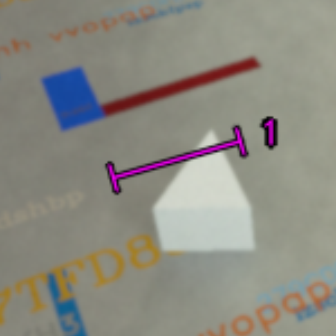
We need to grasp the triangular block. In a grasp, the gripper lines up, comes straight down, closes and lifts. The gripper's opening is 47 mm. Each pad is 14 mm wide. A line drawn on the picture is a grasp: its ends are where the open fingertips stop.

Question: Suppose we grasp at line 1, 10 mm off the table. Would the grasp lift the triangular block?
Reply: Yes.
